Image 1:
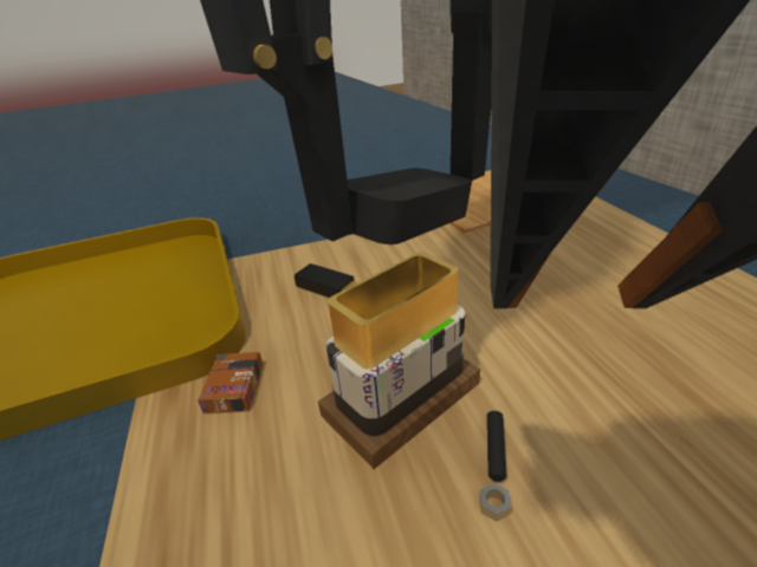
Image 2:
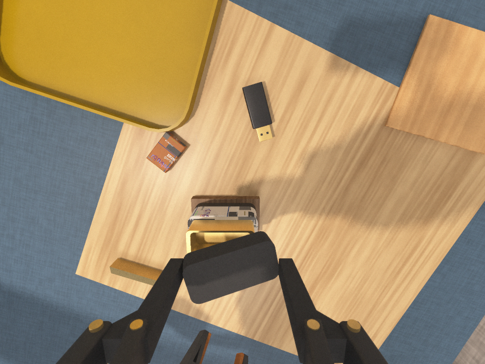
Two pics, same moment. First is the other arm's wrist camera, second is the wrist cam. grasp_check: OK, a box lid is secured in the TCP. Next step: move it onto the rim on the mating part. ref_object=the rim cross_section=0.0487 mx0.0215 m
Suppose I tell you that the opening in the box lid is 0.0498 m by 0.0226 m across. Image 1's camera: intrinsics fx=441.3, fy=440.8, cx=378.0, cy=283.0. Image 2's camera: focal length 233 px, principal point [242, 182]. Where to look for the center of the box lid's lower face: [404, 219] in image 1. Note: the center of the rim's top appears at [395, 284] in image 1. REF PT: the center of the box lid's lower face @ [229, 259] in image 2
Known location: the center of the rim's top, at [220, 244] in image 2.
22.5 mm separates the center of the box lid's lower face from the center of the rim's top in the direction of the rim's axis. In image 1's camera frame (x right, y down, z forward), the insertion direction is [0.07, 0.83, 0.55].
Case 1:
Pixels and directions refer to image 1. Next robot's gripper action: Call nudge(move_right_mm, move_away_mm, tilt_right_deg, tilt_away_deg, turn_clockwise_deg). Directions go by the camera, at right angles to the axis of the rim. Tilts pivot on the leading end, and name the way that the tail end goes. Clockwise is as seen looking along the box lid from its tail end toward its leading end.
nudge(-4.3, -6.7, -9, -8, 12)
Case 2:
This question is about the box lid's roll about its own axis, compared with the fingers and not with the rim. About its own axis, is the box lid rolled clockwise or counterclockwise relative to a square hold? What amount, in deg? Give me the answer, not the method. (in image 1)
Counterclockwise, 12 deg
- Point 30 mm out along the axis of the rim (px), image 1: [390, 208]
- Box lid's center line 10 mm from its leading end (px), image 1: [407, 191]
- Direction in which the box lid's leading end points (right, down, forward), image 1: [-0.10, 0.90, 0.43]
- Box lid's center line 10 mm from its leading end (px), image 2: [232, 269]
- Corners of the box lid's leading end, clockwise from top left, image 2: [181, 254], [266, 228], [273, 263], [192, 290]
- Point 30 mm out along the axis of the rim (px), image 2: [215, 269]
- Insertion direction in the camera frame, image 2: [0.00, -0.23, 0.97]
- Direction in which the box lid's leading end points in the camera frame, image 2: [-0.21, -0.23, 0.95]
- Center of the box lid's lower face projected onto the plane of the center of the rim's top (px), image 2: [231, 242]
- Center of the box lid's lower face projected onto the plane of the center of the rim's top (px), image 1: [406, 273]
